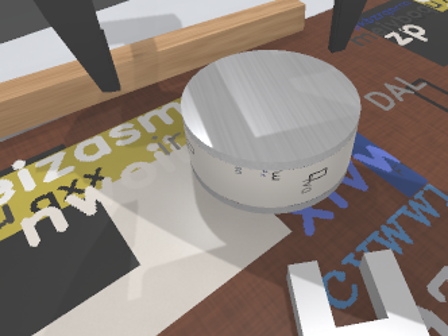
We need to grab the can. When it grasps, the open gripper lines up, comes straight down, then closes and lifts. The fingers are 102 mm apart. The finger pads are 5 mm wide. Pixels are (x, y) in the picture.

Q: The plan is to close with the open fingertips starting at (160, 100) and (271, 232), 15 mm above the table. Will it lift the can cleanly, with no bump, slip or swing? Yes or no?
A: No
